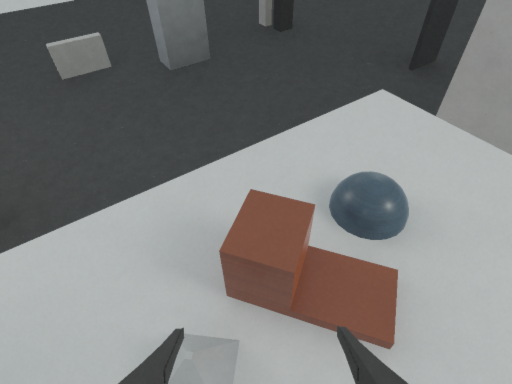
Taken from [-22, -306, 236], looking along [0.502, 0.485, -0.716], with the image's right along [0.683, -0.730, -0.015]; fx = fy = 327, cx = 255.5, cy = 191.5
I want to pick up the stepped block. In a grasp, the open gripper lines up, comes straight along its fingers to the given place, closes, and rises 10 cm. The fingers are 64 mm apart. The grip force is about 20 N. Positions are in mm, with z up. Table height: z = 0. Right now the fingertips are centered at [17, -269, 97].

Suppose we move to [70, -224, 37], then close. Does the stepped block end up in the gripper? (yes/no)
yes

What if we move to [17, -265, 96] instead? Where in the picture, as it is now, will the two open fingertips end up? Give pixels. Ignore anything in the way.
[178, 325] and [328, 324]

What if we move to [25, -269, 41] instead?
[213, 359] and [329, 358]

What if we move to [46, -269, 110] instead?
[233, 269] and [380, 267]

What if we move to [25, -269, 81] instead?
[203, 331] and [341, 330]

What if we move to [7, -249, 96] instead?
[138, 317] and [284, 315]

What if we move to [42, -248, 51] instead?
[210, 305] and [318, 304]
